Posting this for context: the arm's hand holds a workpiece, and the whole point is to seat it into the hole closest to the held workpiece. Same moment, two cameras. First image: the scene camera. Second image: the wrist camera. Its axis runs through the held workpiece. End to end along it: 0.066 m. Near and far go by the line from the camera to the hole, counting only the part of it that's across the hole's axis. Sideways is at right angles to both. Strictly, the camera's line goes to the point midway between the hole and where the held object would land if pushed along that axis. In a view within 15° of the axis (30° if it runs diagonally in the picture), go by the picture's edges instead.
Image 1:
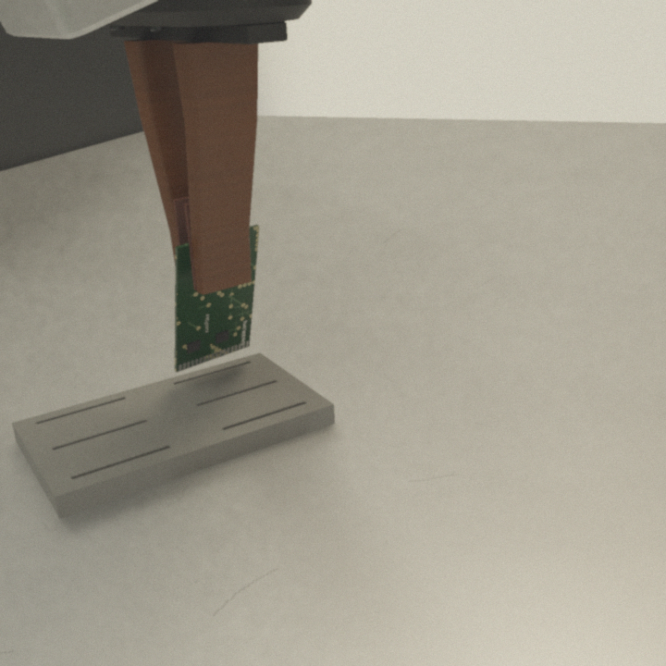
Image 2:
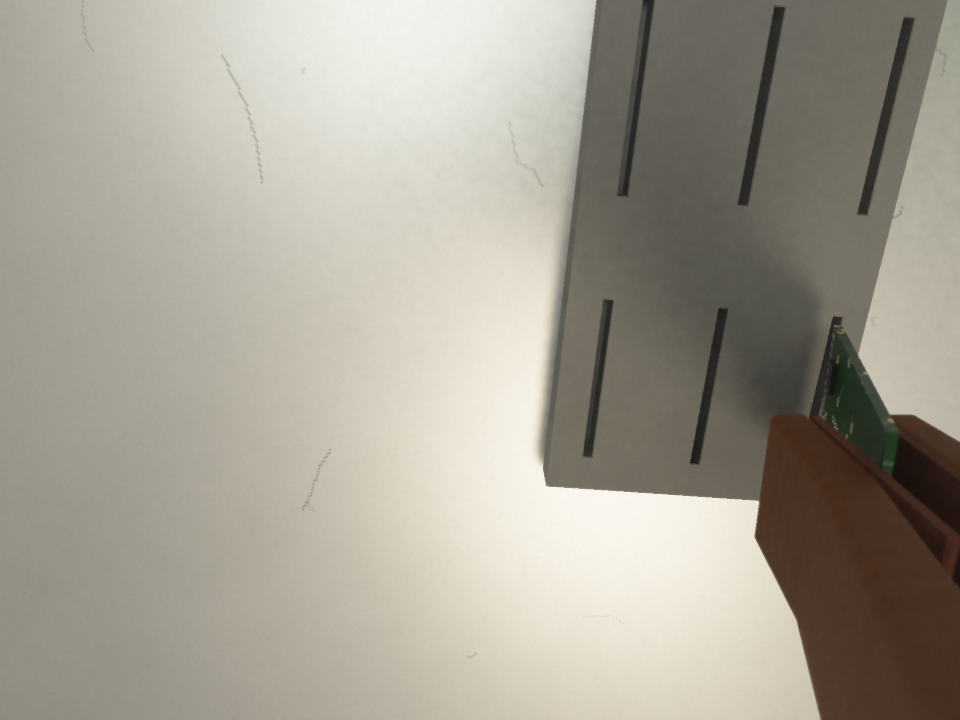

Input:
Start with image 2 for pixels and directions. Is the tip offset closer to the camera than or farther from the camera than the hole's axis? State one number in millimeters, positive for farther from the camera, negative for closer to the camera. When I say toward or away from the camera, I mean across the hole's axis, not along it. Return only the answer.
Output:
-1.8
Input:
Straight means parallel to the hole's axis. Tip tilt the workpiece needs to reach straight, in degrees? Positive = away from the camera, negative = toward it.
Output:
-18°
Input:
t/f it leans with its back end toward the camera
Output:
true
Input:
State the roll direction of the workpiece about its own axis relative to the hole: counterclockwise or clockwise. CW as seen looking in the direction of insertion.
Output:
Counterclockwise
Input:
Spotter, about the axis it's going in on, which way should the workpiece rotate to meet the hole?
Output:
Clockwise
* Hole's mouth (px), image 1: (212, 372)
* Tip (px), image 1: (212, 358)
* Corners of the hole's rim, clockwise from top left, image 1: (172, 382), (249, 360), (251, 362), (174, 384)
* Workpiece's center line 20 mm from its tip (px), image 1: (214, 324)
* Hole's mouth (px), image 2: (819, 397)
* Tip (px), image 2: (825, 408)
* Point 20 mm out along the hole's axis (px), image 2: (863, 432)
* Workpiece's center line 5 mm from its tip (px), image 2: (827, 415)
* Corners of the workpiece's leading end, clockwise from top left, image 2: (833, 324), (842, 325), (817, 487), (810, 486)
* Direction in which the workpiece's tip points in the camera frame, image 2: [0.34, -0.26, 0.90]
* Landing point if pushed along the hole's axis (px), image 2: (810, 395)
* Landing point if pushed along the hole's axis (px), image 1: (214, 374)
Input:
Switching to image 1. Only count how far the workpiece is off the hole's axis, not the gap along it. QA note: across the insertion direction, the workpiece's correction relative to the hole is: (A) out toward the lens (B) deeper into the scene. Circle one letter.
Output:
B
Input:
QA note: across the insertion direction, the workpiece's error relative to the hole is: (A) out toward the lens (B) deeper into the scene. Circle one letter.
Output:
A
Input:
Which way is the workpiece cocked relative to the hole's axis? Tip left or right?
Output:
Left
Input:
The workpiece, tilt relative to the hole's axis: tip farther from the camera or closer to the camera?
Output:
Farther
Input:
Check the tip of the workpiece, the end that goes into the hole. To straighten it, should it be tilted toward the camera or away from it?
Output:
Toward the camera
